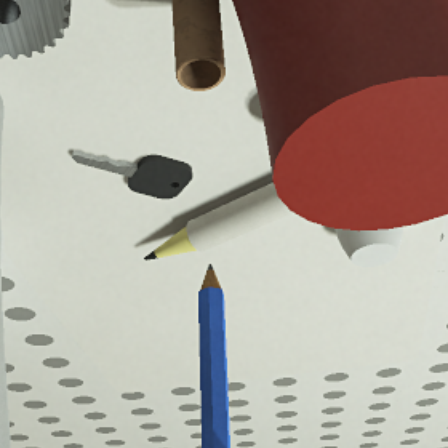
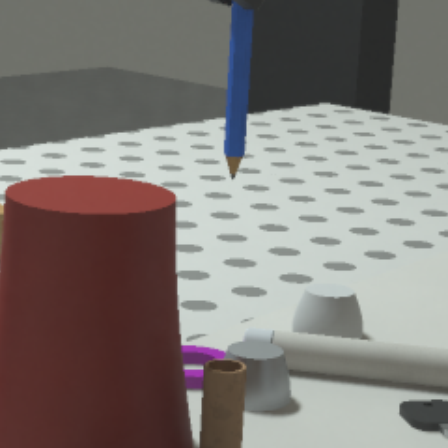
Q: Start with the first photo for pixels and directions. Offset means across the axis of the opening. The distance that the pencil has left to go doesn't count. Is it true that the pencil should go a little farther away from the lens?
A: Yes

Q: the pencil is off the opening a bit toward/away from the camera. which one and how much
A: toward, 2.9 mm

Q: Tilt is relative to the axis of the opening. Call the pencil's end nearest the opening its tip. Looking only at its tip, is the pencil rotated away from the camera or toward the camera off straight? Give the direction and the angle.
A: Away from the camera, 2°

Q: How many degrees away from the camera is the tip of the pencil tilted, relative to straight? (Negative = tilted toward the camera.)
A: 2°

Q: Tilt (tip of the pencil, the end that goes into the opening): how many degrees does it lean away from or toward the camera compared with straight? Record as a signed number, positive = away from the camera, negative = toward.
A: 2°

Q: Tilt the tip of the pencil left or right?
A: Left

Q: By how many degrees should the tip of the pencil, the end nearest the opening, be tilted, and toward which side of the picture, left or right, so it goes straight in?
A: 2° to the left

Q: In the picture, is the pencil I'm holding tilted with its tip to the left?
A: No

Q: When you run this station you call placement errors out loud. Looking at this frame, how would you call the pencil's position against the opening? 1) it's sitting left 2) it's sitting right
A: 1

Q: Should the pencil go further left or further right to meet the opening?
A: right
